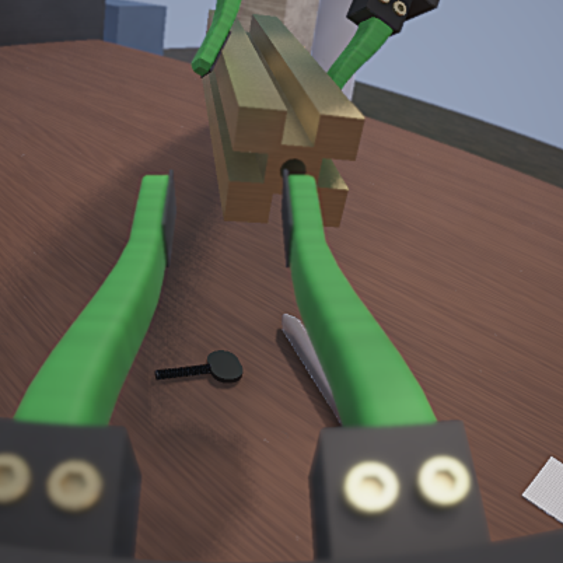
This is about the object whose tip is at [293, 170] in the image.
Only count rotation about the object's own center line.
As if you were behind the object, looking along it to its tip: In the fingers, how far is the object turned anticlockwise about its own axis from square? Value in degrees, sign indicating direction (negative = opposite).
-26

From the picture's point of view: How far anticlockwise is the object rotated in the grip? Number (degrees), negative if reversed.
+26

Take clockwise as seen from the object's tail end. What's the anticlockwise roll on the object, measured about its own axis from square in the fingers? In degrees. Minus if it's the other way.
-26

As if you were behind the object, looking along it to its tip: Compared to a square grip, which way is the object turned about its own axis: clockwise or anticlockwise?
Clockwise
